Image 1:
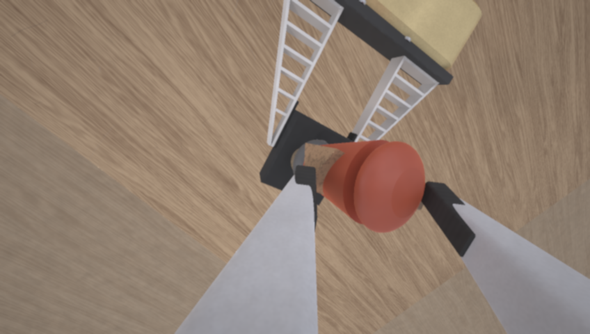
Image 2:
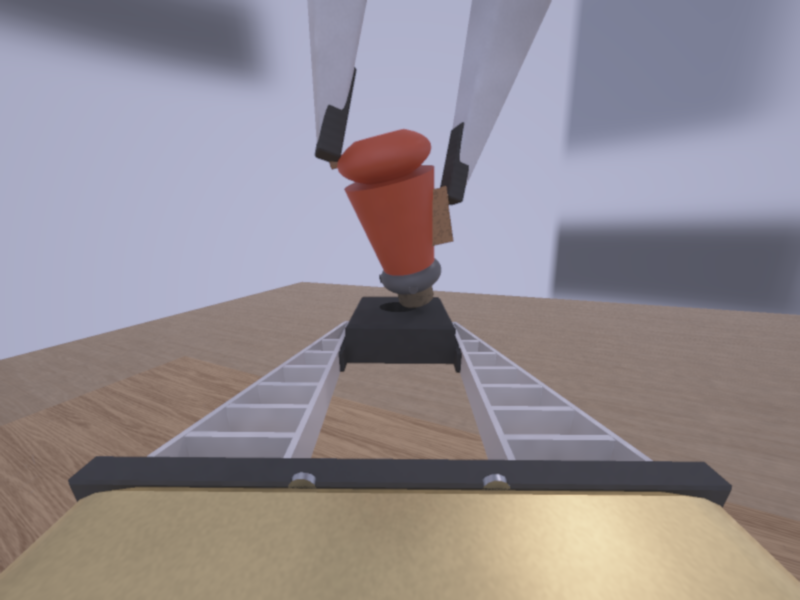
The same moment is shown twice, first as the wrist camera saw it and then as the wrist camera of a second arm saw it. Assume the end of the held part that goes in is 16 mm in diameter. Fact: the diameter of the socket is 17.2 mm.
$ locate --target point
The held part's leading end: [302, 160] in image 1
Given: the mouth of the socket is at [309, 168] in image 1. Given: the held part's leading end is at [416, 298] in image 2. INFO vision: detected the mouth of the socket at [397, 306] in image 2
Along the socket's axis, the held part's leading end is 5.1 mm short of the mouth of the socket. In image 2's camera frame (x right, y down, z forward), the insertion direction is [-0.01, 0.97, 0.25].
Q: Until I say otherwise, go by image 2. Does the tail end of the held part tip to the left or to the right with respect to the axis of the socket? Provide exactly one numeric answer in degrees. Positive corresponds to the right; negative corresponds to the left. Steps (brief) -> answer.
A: Tip at [416, 298]
50 mm back along its center line: [390, 184]
If it were straight, that would be at [419, 180]
The difference has a component of 28.5 px to the left
At about 2.57 px/mm, that's 28.5 / 2.57 = 11.1 mm
Its tail end leans asin(11.1 / 50) = 13° that way, so its tip points to the right
Answer: -13
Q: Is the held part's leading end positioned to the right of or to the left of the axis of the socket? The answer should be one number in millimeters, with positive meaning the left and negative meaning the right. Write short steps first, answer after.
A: Tip at [416, 298], socket at [397, 306]
Gap along the axis ≈ 5.1 mm
Pushed straight in, it lands at [416, 308]
Its miss has a component of 18.6 px to the right
Scale that way ≈ 2.16 px/mm
Offset = 18.6 / 2.16 = 8.6 mm
Answer: -8.6
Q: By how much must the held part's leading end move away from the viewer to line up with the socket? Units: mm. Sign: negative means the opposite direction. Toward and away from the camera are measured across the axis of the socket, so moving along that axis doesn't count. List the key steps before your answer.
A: Image 2: tip at [416, 298], socket at [397, 306]
Image 1: tip at [302, 160], socket at [309, 168]
Let g be the gap along the axis, d the offset away from image 2's camera, and s the offset to the right in image 2
s ≈ 8.6 mm
In image 2 it looks 4.0 mm out along the axis: 0.96 g + 0.28 d - 0.01 s = 4.0
In image 1 it looks -1.0 mm across the axis (right is positive): -0.9 d - 0.43 s = -1.0
Solving: g = 5.1 mm, d = -3.0 mm
Answer: 3.0
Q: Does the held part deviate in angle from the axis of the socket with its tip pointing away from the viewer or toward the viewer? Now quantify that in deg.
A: Away, 17 deg
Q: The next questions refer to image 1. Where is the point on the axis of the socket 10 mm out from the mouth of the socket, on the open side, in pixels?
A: [314, 174]
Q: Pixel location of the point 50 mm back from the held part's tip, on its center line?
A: [370, 181]
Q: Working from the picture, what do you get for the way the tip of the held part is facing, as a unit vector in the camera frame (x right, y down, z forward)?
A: [-0.52, -0.19, 0.84]
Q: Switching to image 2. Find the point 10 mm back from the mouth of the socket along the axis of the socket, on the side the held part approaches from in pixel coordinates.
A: [397, 285]
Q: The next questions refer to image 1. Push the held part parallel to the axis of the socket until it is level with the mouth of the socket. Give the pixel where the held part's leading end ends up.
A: [300, 158]
